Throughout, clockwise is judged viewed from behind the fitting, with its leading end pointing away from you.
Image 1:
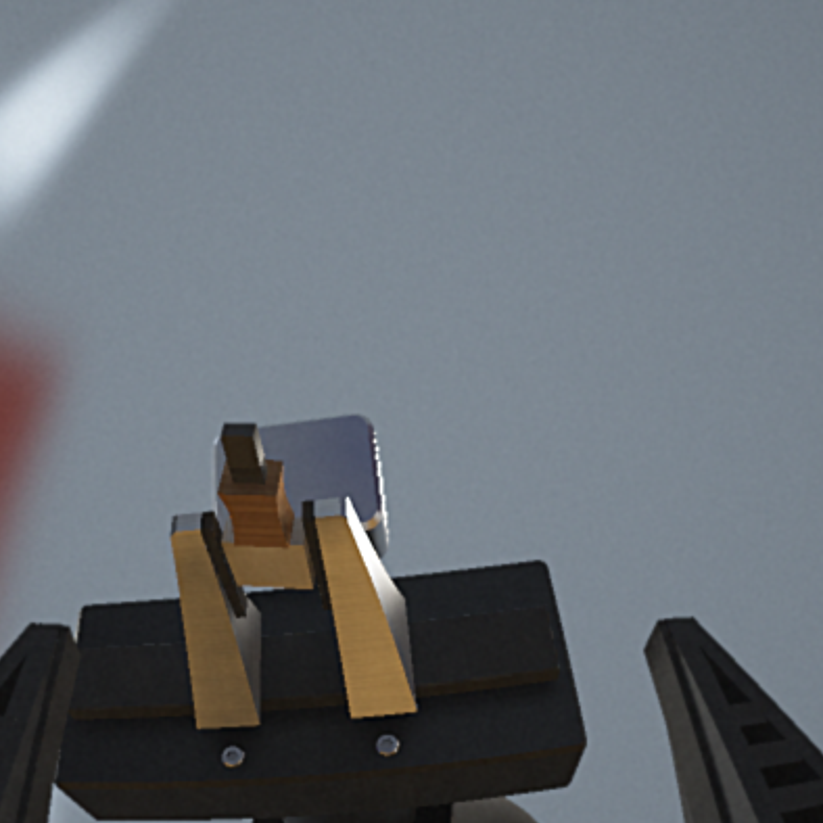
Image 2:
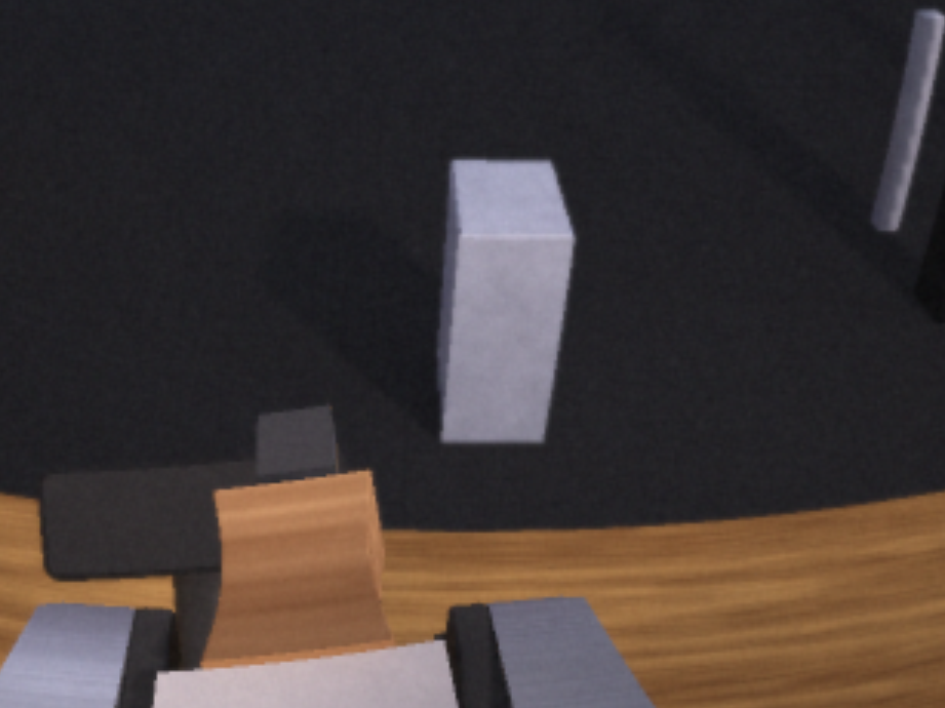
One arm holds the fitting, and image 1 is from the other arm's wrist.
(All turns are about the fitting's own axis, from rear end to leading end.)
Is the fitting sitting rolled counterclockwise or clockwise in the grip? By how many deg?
Counterclockwise, 8°
